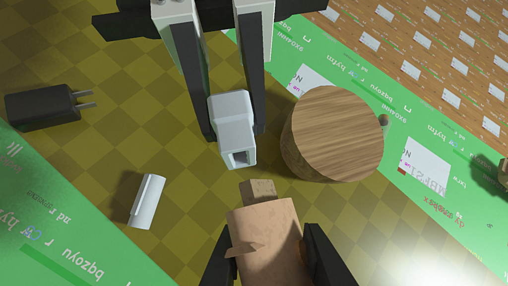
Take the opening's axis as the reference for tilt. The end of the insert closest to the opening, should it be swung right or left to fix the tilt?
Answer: It should be swung right.
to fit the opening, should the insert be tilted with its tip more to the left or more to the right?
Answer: right
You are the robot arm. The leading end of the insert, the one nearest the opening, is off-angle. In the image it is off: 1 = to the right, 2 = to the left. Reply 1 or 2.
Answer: 2
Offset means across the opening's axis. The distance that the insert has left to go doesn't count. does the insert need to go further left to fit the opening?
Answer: yes
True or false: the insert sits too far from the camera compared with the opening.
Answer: True
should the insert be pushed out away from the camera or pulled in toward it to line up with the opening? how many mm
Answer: pulled in toward the camera, 5.2 mm
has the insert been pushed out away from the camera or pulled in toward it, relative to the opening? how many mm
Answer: pushed out away from the camera, 5.2 mm
